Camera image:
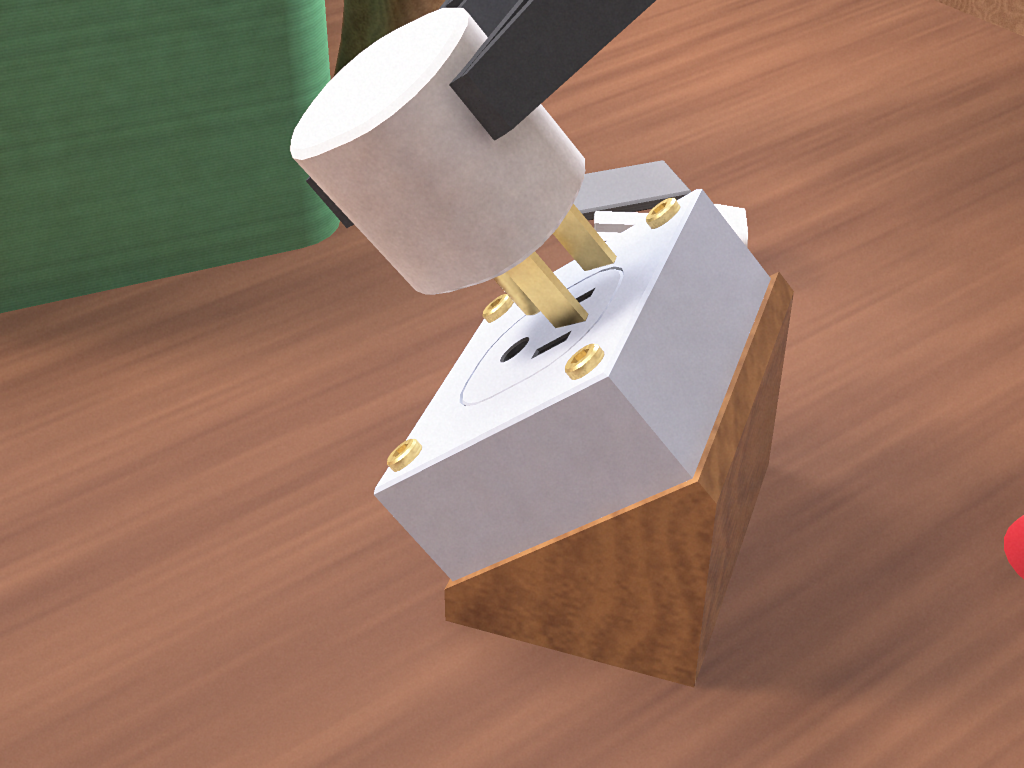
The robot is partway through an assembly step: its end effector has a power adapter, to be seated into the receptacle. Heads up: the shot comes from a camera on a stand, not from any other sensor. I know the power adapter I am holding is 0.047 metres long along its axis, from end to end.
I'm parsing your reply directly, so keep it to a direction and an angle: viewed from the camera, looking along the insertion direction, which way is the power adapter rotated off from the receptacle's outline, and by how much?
clockwise 12°

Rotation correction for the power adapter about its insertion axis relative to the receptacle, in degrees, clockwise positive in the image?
-12

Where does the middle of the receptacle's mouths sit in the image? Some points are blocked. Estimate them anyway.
[540, 335]

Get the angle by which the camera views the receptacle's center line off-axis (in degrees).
74

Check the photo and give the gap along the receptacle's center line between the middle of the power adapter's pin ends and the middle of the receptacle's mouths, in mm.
2

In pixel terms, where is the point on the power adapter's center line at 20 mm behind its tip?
[488, 211]

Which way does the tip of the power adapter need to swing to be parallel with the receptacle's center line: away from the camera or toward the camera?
toward

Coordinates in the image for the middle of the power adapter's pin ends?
[564, 300]

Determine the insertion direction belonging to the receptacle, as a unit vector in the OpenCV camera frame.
[0.62, 0.73, 0.28]

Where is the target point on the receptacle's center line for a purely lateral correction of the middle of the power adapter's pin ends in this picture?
[532, 325]

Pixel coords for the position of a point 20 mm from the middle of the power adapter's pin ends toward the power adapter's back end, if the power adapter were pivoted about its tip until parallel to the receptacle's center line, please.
[485, 204]

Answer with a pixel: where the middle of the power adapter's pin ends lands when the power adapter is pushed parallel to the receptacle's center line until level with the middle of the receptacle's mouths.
[572, 310]

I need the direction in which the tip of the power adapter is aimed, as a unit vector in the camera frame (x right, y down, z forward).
[0.60, 0.65, 0.46]

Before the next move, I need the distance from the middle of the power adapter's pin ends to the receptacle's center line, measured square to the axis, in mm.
7
